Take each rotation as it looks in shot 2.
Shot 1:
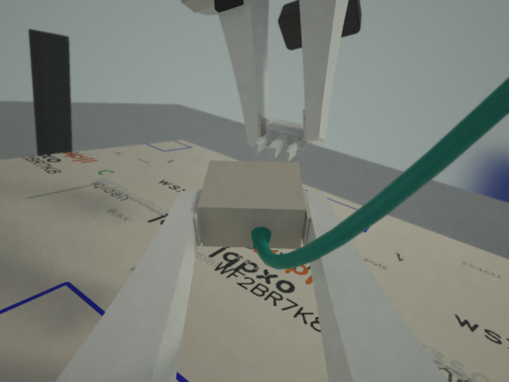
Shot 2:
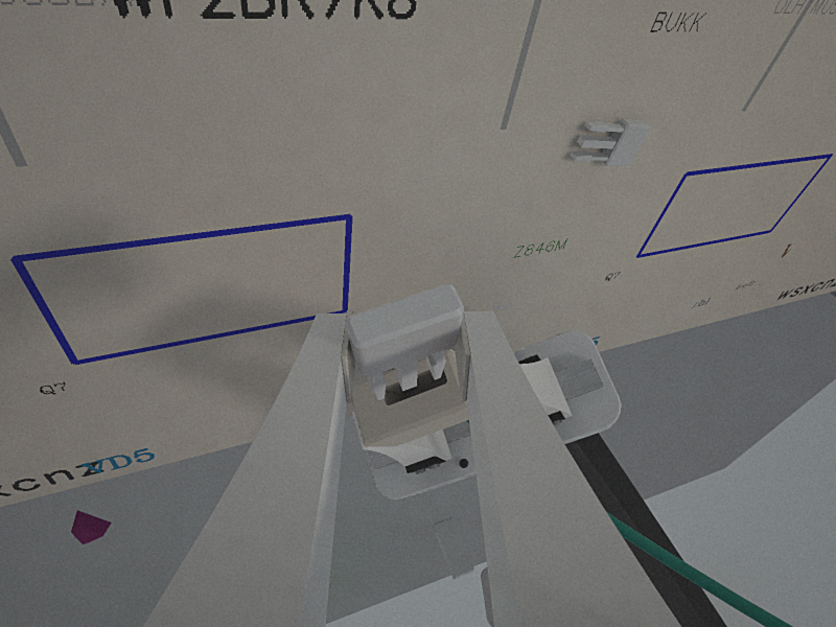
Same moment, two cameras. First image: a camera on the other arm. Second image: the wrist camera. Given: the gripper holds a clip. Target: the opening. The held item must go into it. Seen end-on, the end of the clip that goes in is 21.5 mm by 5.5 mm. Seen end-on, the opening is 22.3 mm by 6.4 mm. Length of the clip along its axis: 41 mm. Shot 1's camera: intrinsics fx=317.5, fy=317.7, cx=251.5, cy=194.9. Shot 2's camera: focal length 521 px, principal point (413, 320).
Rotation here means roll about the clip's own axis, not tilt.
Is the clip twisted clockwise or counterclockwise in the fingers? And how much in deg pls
Counterclockwise, 20°
